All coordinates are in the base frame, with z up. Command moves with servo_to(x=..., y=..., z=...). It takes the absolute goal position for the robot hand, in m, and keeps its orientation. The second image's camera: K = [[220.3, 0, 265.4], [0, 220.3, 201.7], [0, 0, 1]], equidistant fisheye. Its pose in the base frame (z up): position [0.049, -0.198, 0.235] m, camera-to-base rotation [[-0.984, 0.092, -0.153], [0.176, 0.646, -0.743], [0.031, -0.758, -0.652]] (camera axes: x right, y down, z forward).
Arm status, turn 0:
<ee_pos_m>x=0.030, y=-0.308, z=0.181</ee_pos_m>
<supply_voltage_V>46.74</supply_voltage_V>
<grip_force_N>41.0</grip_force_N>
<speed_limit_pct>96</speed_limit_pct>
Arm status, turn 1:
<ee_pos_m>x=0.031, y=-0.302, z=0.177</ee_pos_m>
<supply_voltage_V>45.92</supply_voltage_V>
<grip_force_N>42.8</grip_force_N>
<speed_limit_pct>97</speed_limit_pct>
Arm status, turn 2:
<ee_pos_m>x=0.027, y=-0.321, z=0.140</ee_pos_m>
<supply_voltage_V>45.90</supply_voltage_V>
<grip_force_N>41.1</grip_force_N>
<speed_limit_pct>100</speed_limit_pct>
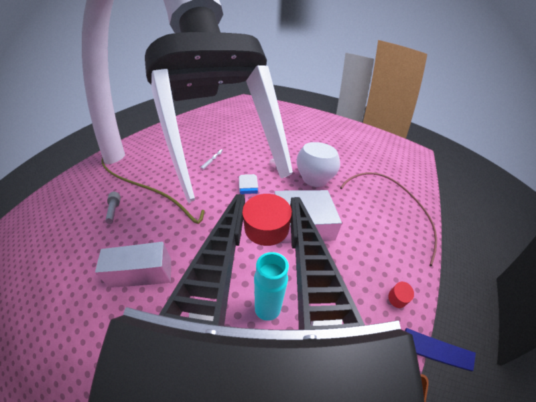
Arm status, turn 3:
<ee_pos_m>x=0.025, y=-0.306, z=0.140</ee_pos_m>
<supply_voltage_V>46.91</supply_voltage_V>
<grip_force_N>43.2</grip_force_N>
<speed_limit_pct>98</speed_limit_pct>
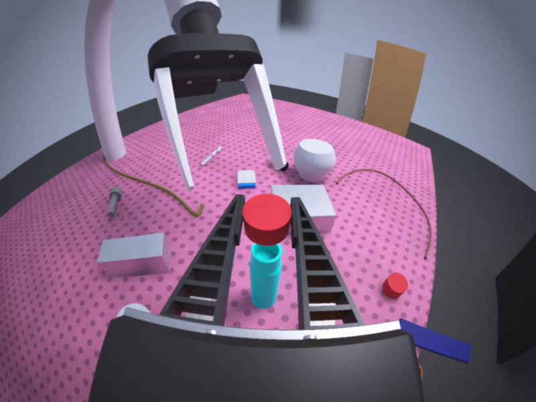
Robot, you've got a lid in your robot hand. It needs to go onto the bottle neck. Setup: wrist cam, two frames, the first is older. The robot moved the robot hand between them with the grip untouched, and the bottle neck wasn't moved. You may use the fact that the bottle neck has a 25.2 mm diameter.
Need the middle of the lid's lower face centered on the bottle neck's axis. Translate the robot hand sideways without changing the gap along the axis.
servo_to(x=0.023, y=-0.313, z=0.140)
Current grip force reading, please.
43.2 N
